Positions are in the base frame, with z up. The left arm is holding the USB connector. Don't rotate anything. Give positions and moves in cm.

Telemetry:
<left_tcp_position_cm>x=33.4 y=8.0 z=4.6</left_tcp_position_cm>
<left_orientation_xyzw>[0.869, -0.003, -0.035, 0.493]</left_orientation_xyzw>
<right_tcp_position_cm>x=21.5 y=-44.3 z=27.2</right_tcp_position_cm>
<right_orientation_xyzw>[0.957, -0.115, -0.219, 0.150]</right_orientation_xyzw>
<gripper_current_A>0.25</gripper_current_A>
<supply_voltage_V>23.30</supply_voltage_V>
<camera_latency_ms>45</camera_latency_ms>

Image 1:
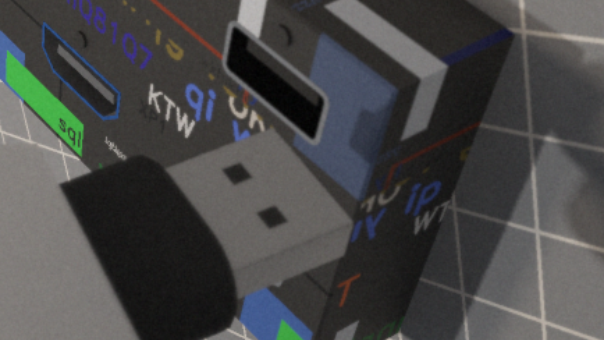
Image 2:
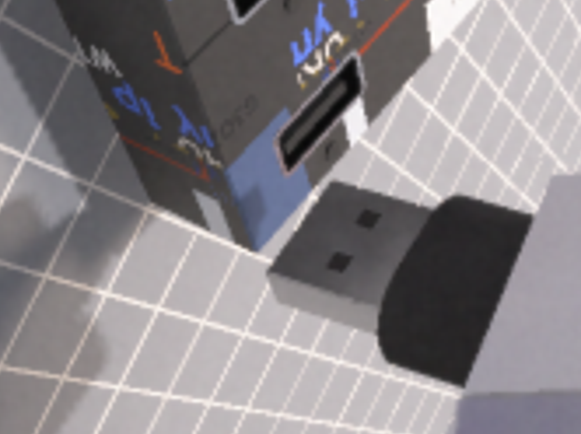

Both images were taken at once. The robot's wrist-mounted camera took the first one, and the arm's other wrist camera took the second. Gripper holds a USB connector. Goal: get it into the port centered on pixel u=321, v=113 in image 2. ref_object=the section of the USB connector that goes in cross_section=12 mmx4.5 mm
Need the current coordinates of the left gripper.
x=33.4 y=8.0 z=4.6
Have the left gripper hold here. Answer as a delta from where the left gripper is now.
x=0.0 y=0.0 z=0.0
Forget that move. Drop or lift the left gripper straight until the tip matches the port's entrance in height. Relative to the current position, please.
x=0.0 y=0.0 z=-0.7
